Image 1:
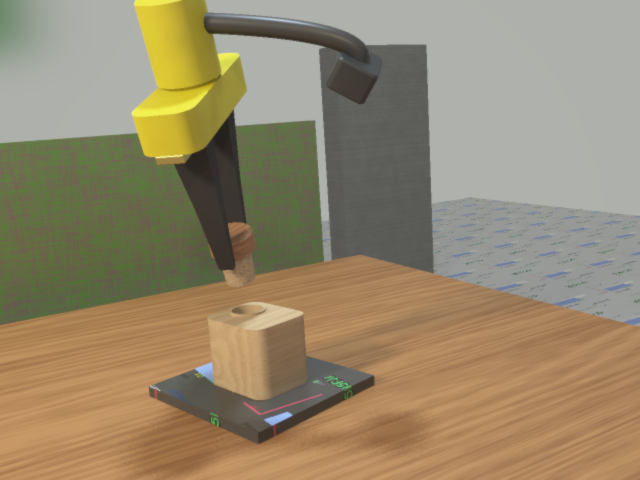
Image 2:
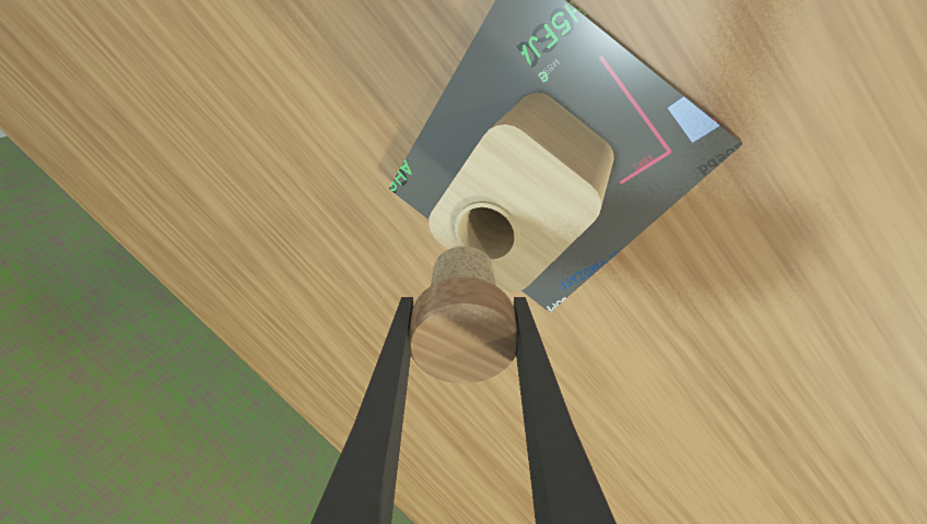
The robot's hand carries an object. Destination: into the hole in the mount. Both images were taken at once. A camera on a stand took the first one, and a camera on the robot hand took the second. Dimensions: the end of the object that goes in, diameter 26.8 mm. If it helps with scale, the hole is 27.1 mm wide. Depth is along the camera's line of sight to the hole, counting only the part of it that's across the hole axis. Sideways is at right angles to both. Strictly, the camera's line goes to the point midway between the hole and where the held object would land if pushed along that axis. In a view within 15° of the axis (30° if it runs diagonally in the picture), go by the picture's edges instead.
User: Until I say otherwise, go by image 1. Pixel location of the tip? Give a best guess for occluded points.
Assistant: [240, 278]
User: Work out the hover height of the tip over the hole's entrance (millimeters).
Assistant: 27 mm
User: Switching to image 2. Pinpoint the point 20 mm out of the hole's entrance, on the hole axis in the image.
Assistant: [471, 255]
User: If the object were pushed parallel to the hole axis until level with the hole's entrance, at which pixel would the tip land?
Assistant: [483, 240]
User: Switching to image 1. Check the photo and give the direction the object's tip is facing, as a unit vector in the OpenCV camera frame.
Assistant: [0.15, 0.85, 0.50]
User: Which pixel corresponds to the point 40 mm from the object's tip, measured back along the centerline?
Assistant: [230, 238]
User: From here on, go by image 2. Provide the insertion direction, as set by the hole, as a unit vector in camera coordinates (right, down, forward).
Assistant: [0.35, -0.51, 0.79]
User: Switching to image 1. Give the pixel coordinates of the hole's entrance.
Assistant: [247, 309]
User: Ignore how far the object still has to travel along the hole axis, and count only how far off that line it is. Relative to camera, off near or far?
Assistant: Far
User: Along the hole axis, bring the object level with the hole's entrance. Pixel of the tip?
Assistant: [243, 308]
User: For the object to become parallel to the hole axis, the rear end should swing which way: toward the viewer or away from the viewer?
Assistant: away
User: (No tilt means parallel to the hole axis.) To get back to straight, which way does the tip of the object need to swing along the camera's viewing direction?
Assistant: Toward the camera
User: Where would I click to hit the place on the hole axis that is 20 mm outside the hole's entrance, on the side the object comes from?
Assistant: [245, 286]
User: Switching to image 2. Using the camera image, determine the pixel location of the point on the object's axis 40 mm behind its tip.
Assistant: [463, 338]
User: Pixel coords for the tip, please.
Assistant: [463, 271]
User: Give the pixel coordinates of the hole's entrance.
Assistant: [485, 233]
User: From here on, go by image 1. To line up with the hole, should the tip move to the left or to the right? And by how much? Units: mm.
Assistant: right, 3 mm
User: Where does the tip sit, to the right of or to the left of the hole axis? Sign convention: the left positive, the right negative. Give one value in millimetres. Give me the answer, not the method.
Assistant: 3
